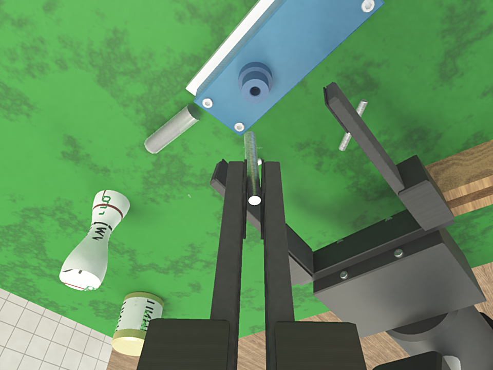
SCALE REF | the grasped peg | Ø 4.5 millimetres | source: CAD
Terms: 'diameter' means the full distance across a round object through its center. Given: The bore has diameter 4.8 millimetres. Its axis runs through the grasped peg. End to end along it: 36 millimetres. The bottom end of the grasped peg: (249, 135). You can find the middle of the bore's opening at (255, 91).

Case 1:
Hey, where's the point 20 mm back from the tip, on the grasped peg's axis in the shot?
(252, 168)

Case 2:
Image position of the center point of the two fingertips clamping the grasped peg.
(253, 182)

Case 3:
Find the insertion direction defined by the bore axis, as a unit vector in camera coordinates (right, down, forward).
[0.02, -0.69, 0.73]

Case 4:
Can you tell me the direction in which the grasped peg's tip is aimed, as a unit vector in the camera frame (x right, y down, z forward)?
[-0.04, -0.68, 0.73]

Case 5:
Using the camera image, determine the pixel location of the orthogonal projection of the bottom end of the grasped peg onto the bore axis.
(254, 137)

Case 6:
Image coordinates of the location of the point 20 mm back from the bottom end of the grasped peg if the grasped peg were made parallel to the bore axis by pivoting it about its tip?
(248, 168)

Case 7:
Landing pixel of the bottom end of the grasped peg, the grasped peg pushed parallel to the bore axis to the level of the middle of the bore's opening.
(251, 89)

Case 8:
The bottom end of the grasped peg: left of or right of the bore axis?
Left

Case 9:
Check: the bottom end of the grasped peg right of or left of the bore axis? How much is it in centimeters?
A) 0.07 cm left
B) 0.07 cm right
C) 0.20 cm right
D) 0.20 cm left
D

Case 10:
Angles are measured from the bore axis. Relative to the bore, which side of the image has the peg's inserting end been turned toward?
Left

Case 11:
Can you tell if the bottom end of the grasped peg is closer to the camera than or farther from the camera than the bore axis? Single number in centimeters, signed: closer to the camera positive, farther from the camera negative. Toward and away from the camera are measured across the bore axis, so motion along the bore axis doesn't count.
0.10
